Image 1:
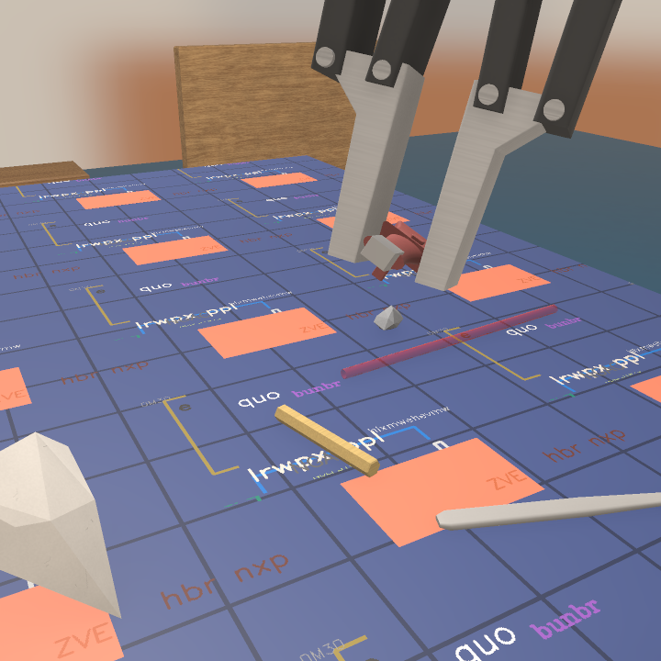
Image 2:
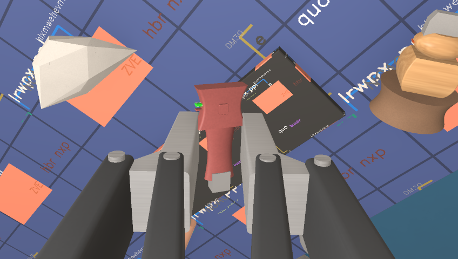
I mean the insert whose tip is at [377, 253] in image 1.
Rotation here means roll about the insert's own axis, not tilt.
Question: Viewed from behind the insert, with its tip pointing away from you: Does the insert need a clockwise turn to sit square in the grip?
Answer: Yes
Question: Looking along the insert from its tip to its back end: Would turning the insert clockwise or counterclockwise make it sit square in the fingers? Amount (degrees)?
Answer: Counterclockwise, 20°
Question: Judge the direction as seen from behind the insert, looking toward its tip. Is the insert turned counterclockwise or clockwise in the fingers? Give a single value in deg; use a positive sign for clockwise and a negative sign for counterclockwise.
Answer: -20
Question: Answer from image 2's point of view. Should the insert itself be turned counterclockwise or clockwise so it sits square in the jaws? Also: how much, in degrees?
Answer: Clockwise, 20°
